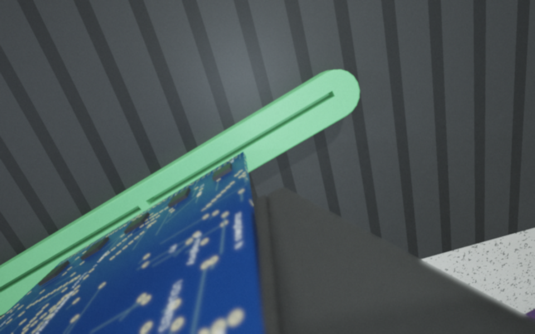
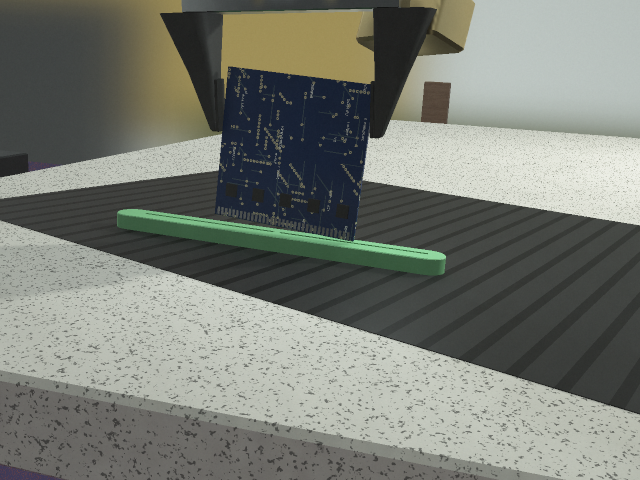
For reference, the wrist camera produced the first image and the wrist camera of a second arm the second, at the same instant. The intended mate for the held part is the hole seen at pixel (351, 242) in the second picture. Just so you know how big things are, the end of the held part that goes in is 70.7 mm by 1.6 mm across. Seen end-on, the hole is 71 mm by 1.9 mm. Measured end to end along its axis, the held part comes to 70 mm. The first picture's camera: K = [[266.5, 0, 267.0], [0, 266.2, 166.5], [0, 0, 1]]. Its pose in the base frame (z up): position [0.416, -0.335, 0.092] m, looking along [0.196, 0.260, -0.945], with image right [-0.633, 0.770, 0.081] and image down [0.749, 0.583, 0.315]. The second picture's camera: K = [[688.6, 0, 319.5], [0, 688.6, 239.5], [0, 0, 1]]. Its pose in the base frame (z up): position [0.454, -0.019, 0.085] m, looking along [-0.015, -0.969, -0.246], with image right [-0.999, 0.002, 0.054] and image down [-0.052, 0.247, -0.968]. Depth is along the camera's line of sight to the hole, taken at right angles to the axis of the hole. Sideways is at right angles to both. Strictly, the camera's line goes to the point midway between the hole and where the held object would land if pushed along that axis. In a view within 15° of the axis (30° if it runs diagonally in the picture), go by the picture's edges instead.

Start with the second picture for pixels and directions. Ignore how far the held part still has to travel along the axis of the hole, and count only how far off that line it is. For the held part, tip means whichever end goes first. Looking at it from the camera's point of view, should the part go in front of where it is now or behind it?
front

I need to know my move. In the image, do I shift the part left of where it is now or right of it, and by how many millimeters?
Right of it, 32.2 mm

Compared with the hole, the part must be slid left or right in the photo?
Right

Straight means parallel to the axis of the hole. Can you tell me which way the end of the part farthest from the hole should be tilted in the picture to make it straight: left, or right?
Left

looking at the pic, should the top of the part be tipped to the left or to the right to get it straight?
left

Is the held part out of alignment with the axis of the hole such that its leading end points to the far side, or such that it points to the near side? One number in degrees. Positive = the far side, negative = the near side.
-1
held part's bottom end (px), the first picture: (152, 208)
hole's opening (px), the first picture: (237, 150)
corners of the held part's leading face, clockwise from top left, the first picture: (64, 258), (239, 153), (242, 157), (68, 262)
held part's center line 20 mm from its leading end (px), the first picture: (128, 240)
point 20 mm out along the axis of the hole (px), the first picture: (234, 170)
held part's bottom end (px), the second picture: (282, 227)
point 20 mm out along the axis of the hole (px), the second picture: (353, 199)
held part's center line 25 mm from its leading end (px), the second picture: (288, 174)
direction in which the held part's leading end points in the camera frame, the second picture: [-0.12, 0.97, 0.22]
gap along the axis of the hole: 3.2 mm
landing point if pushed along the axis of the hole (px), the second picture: (281, 233)
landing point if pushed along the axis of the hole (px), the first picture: (155, 204)

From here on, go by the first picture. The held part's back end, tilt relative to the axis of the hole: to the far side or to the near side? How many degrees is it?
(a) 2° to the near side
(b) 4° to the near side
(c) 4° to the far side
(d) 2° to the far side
b
